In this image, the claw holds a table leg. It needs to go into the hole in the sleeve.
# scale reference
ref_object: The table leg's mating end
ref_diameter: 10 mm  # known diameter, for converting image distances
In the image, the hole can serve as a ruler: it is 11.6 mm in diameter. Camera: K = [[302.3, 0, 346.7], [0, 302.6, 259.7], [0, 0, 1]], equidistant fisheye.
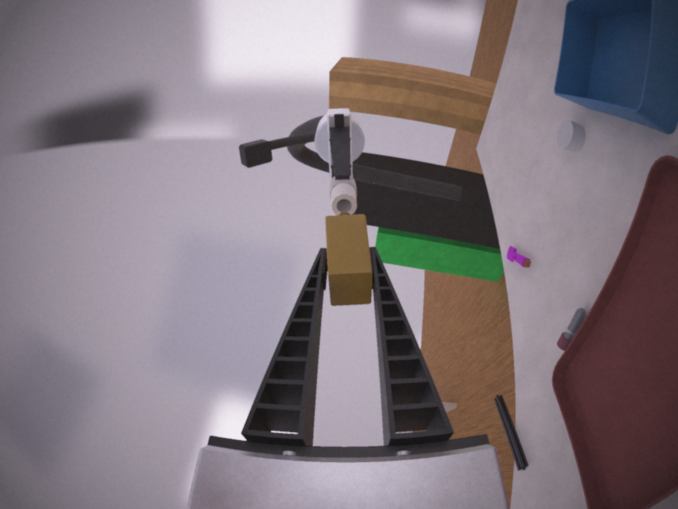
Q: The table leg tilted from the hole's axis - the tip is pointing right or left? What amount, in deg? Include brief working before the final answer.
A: Tip at (344, 217)
50 mm back along its center line: (348, 258)
If it were straight, that would be at (347, 258)
The difference has a component of 0.7 px right
At about 1.71 px/mm, that's 0.7 / 1.71 = 0.4 mm
Its rear end leans asin(0.4 / 50) = 0° that way
Answer: 0°
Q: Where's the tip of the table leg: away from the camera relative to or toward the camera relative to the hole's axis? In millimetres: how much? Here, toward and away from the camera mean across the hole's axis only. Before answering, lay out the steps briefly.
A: Tip at (344, 217), hole at (344, 205)
Gap along the axis ≈ 11.6 mm
Pushed straight in, it lands at (344, 210)
Its miss has a component of 4.4 px away from the camera
Scale that way ≈ 1.19 px/mm
Offset = 4.4 / 1.19 = 3.7 mm
Answer: Away, 3.7 mm
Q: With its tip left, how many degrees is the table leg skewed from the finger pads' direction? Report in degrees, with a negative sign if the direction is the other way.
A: 3
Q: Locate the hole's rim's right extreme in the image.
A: (351, 205)
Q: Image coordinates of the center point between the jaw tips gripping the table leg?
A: (348, 255)
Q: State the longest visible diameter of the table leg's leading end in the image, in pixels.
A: 13 px
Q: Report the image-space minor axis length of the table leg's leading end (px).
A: 12 px
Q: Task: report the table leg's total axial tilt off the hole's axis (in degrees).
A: 0°
